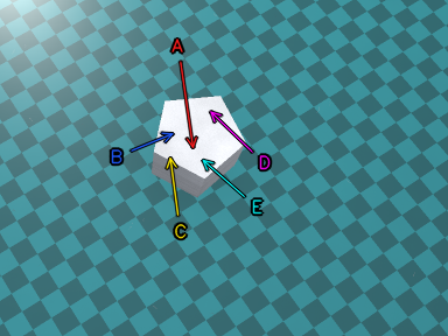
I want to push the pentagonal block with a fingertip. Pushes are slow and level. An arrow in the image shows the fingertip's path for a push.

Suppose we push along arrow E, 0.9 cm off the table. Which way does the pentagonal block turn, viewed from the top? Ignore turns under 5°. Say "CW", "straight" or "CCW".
straight
